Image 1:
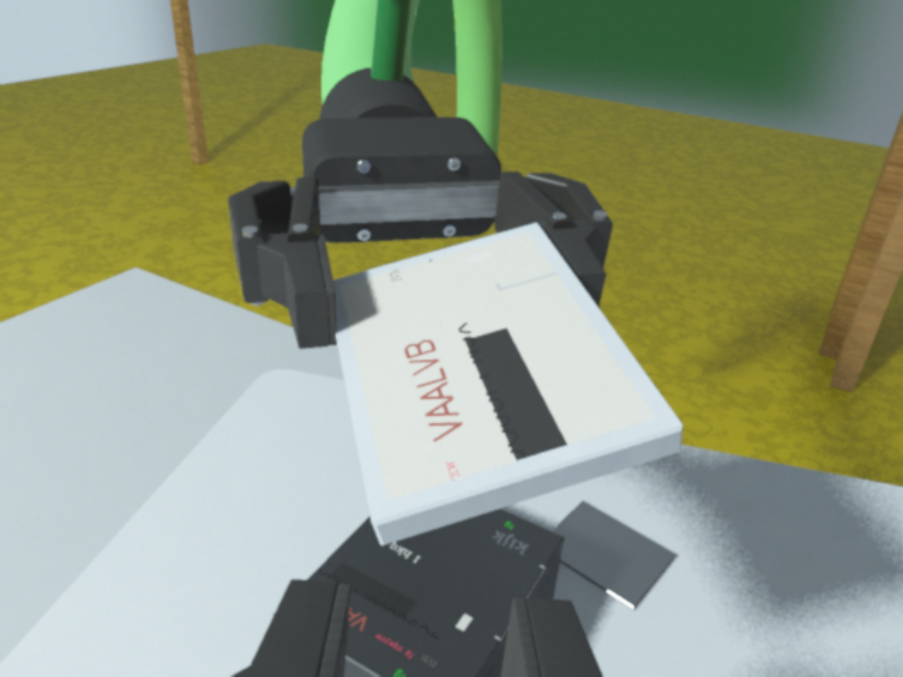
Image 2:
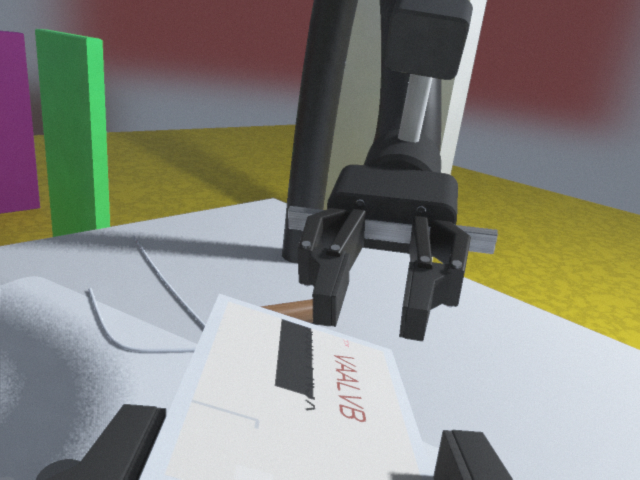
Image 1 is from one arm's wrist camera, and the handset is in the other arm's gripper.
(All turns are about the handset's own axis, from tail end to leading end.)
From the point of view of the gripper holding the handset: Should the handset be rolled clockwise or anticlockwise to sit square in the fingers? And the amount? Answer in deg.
Anticlockwise, 14°
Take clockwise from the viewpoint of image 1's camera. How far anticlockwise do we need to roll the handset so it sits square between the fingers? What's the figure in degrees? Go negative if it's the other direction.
-14
